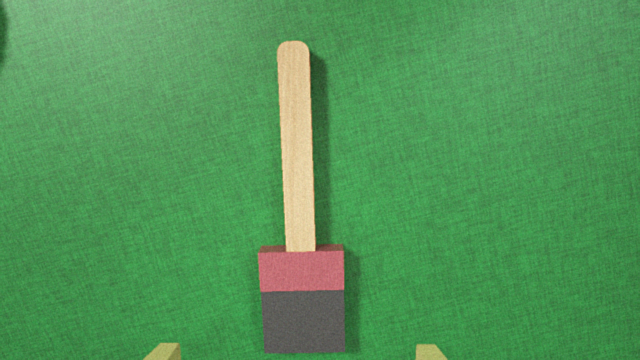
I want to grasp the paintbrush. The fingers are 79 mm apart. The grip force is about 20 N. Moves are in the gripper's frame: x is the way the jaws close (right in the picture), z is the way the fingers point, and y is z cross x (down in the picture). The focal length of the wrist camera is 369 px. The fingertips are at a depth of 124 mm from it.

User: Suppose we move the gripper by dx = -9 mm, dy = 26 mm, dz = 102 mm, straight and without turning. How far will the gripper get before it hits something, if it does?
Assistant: All the way
